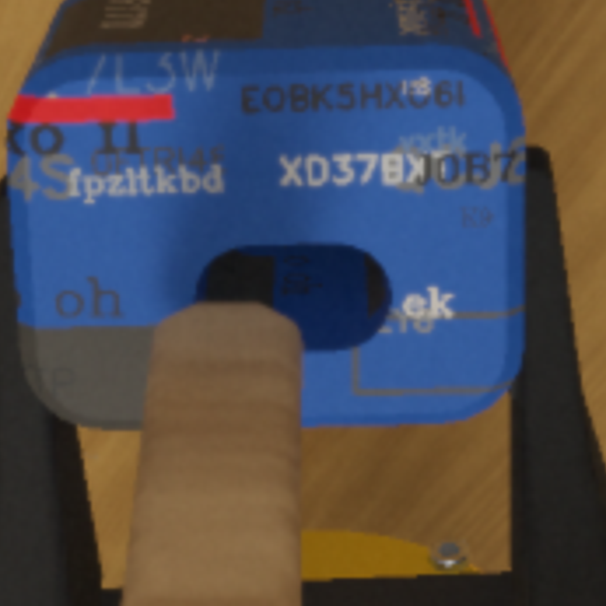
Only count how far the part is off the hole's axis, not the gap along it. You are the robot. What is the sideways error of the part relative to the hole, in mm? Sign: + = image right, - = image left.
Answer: -6 mm

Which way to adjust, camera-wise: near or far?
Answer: Near.

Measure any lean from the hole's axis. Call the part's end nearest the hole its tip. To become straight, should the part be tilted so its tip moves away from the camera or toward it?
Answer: It should be tilted so its tip moves away from the camera.
